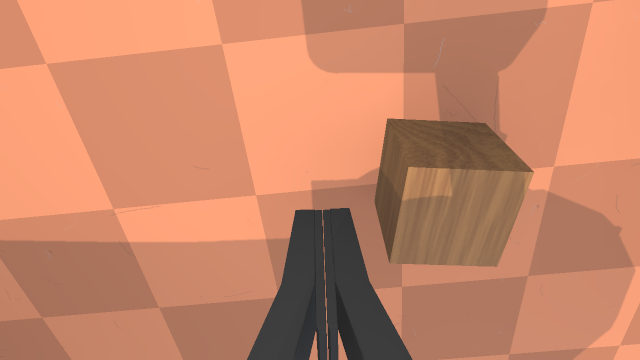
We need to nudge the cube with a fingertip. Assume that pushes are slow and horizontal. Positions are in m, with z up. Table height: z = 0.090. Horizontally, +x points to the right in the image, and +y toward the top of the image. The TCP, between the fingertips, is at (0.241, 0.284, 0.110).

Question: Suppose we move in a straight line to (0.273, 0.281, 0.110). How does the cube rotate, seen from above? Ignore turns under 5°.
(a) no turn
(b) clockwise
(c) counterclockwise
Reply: c

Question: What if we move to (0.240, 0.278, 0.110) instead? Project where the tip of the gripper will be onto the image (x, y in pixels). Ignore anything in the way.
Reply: (320, 244)

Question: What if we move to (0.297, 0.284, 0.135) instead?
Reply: (574, 295)
